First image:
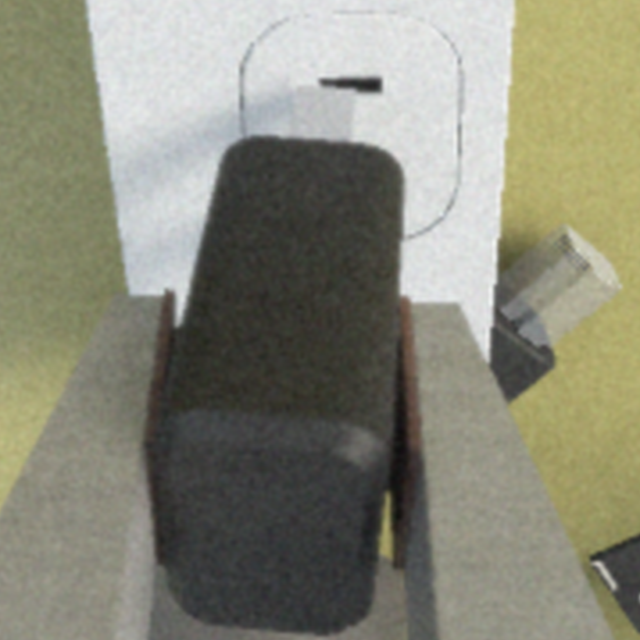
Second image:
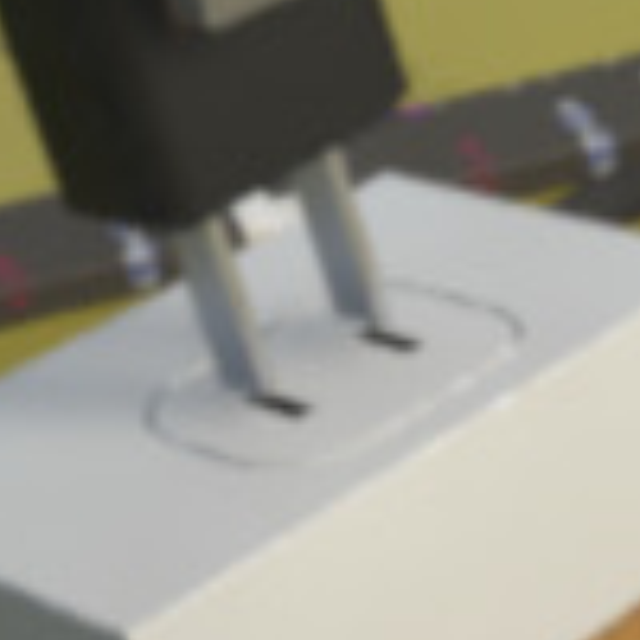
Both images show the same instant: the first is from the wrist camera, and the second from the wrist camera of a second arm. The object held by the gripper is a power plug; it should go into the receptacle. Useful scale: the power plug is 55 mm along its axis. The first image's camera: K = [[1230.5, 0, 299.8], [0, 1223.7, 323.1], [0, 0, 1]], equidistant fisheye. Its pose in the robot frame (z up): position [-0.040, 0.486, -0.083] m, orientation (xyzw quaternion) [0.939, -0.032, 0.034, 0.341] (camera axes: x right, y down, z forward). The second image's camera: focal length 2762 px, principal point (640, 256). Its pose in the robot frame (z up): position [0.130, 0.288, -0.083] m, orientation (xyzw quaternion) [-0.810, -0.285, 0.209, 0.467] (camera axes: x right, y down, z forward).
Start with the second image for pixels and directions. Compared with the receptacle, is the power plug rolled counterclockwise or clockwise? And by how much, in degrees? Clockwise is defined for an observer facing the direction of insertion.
3.6° clockwise

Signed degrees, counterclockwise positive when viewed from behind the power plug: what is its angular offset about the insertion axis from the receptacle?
-3.6

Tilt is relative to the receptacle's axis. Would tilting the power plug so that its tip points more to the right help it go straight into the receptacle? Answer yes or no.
no

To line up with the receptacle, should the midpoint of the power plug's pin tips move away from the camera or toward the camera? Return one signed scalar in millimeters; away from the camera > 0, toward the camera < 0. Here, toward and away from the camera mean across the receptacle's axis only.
-2

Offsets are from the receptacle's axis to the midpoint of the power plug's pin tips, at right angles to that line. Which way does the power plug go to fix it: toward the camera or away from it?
Toward the camera, 2 mm.

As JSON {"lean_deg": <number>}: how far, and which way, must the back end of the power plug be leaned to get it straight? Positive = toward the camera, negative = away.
{"lean_deg": 1.9}
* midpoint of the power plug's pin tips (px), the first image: (324, 138)
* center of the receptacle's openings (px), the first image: (351, 135)
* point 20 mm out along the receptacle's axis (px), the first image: (356, 240)
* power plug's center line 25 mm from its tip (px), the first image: (303, 289)
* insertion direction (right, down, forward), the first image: [0.01, -0.64, 0.77]
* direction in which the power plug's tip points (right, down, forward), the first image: [0.10, -0.69, 0.72]
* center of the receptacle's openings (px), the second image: (334, 371)
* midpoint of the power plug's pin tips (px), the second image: (309, 355)
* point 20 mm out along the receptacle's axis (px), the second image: (287, 154)
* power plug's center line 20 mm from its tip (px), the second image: (237, 142)
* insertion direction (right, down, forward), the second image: [0.14, 0.90, 0.42]
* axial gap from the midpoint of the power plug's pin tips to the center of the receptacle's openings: 1 mm
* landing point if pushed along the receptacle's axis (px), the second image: (311, 363)
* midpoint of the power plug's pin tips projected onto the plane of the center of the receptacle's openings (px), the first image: (324, 135)
